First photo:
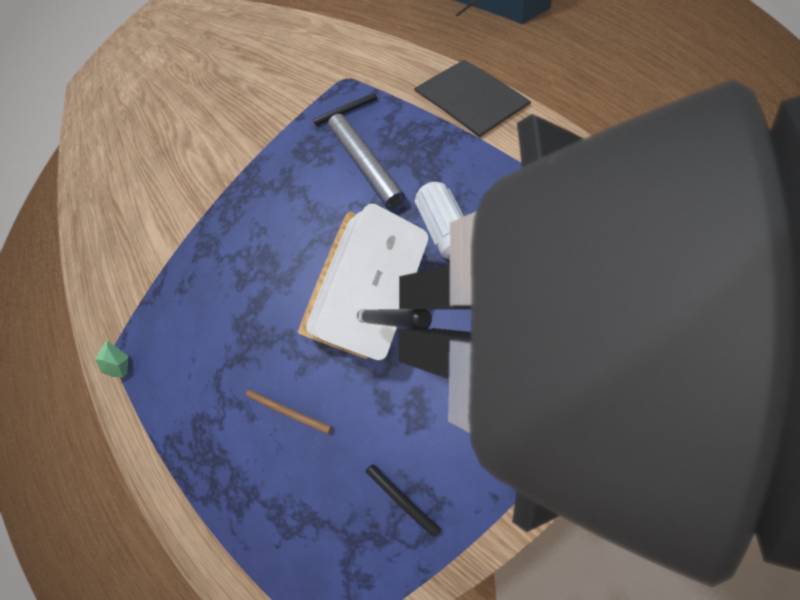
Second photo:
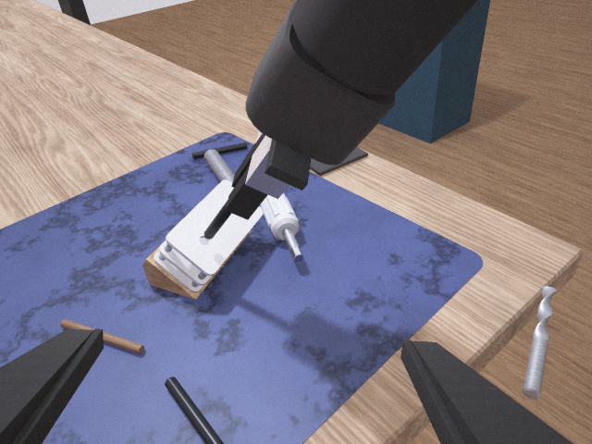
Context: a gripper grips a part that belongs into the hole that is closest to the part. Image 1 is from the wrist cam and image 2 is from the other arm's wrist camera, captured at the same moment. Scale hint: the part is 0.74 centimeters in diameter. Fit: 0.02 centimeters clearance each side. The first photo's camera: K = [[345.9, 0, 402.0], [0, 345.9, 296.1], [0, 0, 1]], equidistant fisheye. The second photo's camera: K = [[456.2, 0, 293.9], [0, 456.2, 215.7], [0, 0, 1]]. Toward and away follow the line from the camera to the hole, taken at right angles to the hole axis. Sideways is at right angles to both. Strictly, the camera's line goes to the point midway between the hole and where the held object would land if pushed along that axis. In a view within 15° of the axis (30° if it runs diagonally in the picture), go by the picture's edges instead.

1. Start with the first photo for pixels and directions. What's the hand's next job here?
It's lined up and straight, so slide it straight in.
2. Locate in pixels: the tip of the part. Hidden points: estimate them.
x=368, y=316
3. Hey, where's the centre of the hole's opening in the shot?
x=363, y=315
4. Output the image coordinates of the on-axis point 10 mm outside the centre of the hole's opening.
x=369, y=316
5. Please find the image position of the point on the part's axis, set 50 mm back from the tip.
x=410, y=318
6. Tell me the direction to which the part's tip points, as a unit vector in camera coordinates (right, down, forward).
[-0.42, 0.03, 0.91]
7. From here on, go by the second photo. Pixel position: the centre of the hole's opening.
x=204, y=240
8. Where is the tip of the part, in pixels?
x=208, y=235
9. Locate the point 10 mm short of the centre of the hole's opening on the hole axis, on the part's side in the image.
x=209, y=233
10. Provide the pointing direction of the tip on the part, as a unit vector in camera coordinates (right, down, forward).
[-0.49, 0.51, 0.70]
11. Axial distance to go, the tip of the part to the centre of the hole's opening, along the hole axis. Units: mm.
7.8 mm
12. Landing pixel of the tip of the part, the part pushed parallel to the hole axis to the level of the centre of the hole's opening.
x=204, y=240
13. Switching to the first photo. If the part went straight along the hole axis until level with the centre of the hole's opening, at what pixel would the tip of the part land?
x=363, y=316
